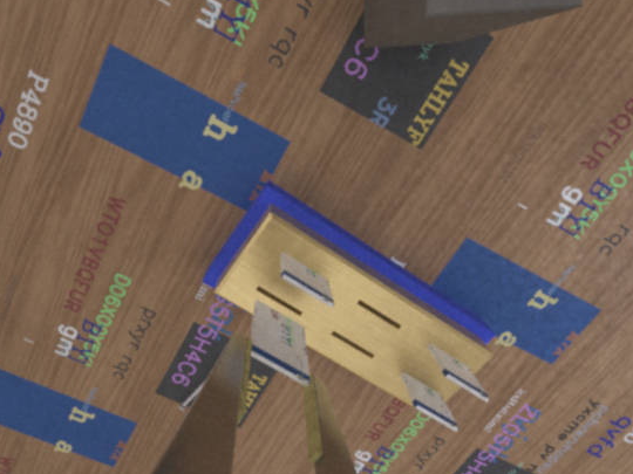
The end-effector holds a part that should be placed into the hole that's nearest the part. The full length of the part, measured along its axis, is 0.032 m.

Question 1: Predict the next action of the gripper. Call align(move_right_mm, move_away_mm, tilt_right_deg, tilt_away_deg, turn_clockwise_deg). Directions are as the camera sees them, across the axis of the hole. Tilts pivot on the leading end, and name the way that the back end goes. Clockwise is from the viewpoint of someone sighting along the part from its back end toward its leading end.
align(0.0, 0.0, 0, 0, 0)

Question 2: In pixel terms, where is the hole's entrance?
(279, 301)

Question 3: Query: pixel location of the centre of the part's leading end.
(279, 314)

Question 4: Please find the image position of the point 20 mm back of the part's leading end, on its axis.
(279, 345)

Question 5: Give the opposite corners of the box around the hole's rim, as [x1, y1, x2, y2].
[255, 285, 303, 316]

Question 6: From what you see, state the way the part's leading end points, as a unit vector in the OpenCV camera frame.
[0.00, -0.29, 0.96]

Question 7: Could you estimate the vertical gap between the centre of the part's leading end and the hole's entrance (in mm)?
10.6

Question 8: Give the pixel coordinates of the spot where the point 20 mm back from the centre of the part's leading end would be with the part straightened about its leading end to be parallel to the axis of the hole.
(279, 345)

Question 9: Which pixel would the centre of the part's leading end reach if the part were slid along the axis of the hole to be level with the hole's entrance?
(279, 301)
